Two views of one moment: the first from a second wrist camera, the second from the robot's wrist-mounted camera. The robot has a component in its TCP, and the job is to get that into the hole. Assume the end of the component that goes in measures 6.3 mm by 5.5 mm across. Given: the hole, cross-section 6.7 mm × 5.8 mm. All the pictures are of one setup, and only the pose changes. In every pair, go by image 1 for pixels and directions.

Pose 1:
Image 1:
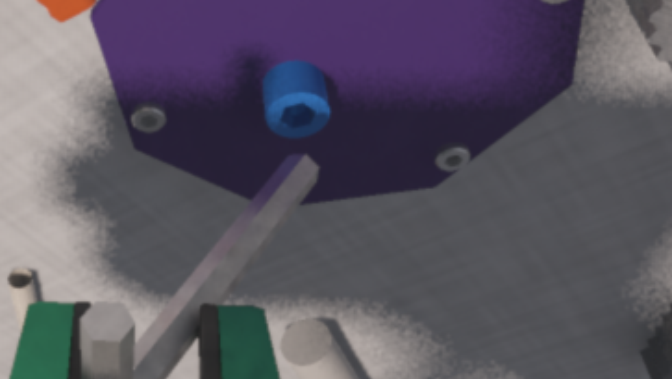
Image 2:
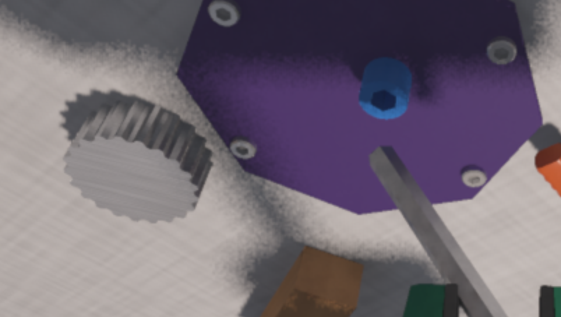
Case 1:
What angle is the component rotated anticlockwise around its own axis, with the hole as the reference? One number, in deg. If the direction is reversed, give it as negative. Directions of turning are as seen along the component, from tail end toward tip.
9
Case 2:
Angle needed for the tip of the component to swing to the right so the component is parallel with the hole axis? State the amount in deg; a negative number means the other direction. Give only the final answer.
-30
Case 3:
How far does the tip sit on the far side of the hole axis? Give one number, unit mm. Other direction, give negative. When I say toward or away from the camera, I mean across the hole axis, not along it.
-3
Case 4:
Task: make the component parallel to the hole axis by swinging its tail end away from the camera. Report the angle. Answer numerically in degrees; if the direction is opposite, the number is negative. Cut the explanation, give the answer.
13
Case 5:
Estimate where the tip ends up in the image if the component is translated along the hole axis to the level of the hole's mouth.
(294, 105)

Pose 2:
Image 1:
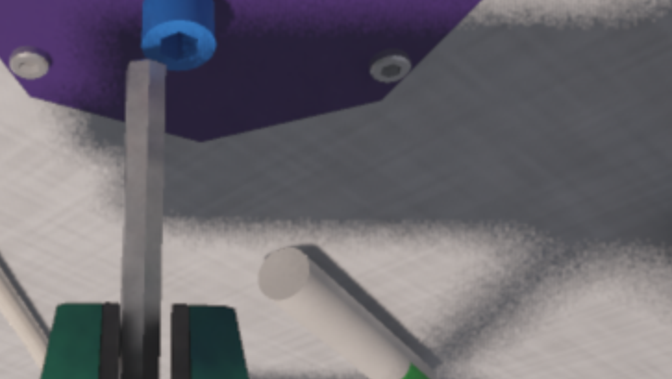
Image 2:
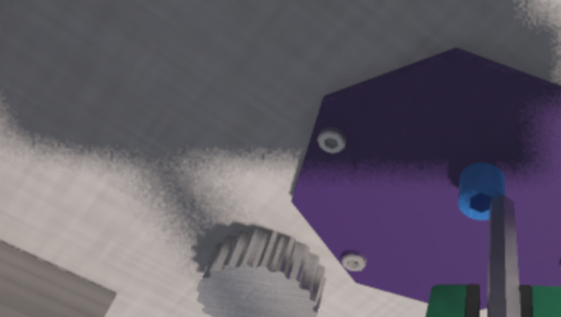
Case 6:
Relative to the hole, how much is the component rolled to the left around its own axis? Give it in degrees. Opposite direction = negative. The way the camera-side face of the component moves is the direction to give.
-8
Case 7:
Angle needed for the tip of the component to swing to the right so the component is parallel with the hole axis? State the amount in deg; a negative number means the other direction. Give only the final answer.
-1
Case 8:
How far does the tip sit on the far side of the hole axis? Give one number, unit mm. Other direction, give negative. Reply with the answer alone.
1
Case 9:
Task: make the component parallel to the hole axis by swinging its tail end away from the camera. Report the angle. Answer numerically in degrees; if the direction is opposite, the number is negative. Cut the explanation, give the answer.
-19
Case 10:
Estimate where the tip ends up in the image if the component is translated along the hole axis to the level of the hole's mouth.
(146, 52)

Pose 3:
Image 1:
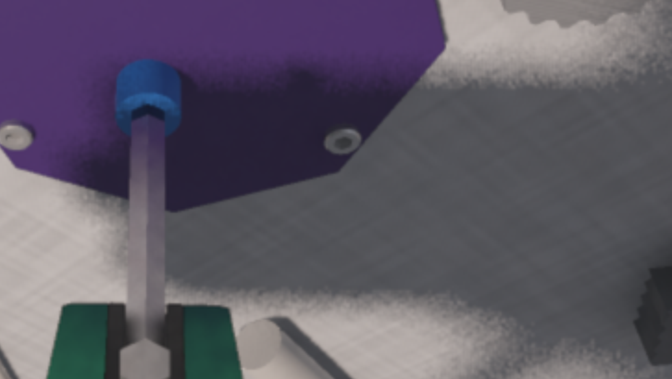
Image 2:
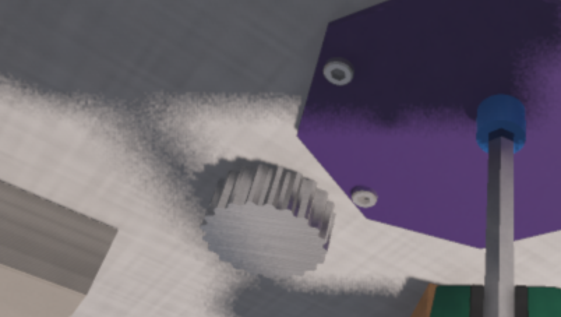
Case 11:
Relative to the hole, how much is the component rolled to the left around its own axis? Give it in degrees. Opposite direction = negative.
0
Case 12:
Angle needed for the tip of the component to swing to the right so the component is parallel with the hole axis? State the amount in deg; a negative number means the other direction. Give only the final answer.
0
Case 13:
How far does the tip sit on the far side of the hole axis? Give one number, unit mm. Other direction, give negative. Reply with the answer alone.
0
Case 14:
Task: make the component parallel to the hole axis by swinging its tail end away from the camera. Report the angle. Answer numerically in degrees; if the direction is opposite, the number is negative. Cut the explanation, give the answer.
0
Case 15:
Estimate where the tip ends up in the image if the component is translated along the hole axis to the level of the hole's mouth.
(148, 117)
